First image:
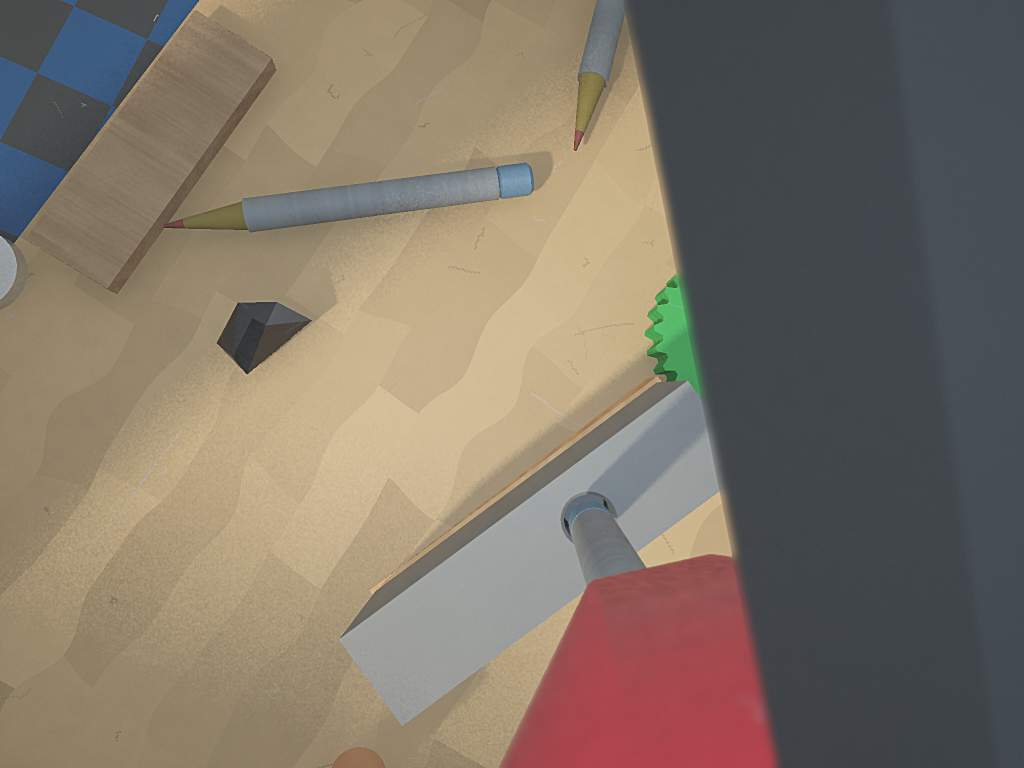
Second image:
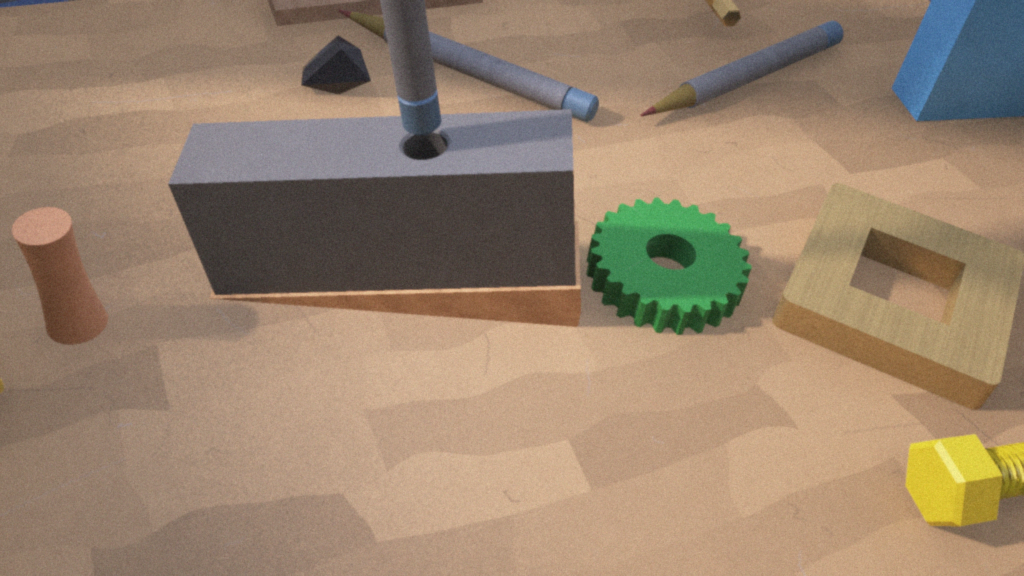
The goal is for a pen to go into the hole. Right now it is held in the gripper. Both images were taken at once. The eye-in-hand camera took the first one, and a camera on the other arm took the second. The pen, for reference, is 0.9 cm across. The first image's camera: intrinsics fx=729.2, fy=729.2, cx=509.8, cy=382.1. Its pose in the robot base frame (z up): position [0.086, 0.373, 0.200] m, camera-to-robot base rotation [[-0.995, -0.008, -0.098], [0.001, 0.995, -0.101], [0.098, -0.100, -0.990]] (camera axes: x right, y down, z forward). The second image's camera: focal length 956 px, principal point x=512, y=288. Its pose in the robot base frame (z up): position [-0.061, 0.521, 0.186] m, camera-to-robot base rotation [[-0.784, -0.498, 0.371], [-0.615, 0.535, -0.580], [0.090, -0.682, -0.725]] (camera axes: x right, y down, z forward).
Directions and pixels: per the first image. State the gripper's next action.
It's lined up and straight, so push it straight in.
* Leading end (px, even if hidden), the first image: x=590, y=522
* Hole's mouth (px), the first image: x=589, y=519
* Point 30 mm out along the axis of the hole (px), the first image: x=603, y=551
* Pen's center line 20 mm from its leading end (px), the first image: x=599, y=543
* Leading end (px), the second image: x=422, y=125
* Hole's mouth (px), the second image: x=424, y=143
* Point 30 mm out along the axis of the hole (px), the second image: x=406, y=29
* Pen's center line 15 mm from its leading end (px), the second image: x=413, y=70
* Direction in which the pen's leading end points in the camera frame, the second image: [0.06, 0.69, 0.72]
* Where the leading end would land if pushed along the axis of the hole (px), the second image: x=425, y=142
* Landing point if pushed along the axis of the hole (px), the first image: x=588, y=518
